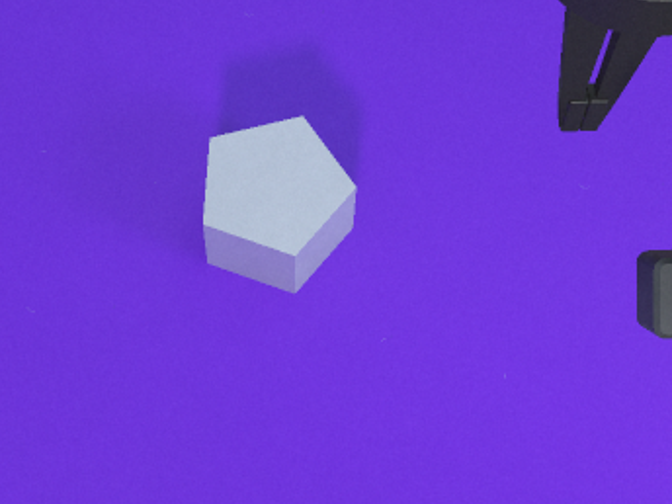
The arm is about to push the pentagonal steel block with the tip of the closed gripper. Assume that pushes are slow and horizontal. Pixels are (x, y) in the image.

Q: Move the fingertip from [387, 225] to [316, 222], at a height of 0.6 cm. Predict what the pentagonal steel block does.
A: It slides along with almost no turn.
